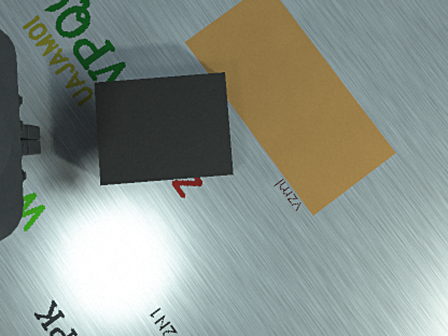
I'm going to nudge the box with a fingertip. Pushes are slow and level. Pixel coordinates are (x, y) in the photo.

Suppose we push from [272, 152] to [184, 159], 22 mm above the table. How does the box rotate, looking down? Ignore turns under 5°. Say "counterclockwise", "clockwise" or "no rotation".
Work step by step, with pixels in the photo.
In the photo, it goes mostly left.
The center of mass is at [165, 129].
The push's line passes below the center of mass.
Pushing left, below the center of mass, turns it clockwise.
Answer: clockwise
